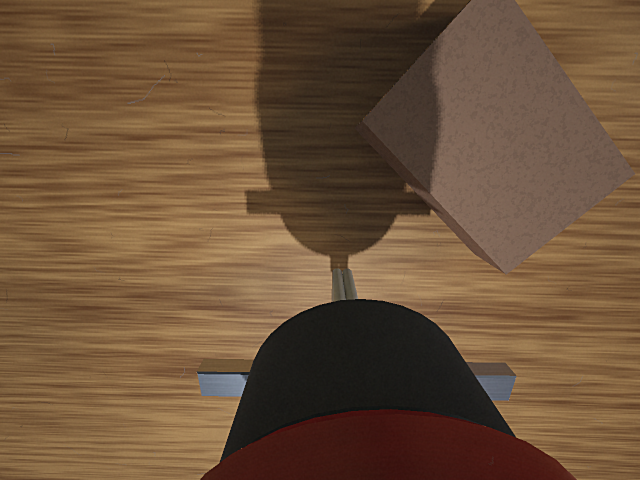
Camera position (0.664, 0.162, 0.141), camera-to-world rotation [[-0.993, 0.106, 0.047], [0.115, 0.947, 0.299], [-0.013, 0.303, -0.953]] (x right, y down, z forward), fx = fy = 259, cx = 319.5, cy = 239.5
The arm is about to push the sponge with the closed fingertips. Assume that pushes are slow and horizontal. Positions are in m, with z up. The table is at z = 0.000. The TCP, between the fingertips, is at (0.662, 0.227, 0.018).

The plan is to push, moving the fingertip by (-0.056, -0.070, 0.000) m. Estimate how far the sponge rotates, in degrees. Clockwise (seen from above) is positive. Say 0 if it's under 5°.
29

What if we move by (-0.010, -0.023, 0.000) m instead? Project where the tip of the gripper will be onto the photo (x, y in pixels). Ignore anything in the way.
(357, 242)
